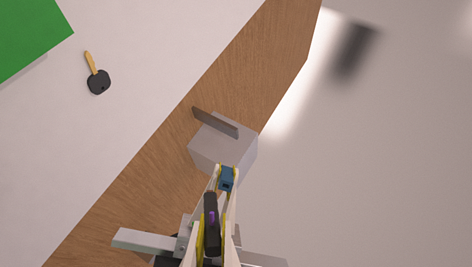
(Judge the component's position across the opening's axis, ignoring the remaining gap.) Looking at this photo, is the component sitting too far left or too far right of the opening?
It's sitting too far left.
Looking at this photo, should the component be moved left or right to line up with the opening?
It should be moved right.
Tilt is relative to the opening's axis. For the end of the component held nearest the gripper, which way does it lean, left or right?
right
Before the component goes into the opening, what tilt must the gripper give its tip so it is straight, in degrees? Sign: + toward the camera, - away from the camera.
+3°
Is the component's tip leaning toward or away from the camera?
It's leaning away from the camera.
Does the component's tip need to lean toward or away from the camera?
It needs to lean toward the camera.
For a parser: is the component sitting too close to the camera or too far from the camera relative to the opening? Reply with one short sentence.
It is too close to the camera.
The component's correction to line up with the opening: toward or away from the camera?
Away
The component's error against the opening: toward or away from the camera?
Toward
